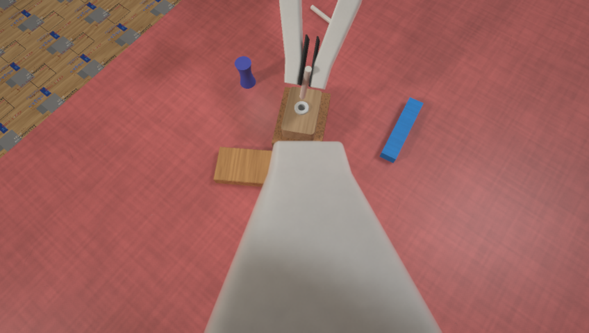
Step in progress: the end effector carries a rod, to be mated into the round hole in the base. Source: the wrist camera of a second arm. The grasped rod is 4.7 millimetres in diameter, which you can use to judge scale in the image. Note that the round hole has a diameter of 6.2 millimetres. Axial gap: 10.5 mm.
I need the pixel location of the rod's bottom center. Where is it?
[302, 97]

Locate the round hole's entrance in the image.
[301, 107]

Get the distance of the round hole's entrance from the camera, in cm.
28.5 cm

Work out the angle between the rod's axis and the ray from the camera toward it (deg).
26 degrees

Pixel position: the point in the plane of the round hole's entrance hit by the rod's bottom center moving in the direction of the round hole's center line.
[302, 104]

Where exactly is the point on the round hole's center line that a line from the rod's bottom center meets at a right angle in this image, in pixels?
[301, 100]

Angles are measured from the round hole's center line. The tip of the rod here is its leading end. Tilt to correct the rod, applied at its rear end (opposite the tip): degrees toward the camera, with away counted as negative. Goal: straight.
-7°

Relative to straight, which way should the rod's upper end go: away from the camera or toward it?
Its upper end should go away from the camera.

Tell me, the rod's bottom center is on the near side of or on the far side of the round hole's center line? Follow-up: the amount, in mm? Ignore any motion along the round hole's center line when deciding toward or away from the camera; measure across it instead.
Far side, 2.4 mm

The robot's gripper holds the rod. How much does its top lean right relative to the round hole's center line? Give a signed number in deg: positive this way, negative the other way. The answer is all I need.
6

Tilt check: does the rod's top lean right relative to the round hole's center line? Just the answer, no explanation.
Yes
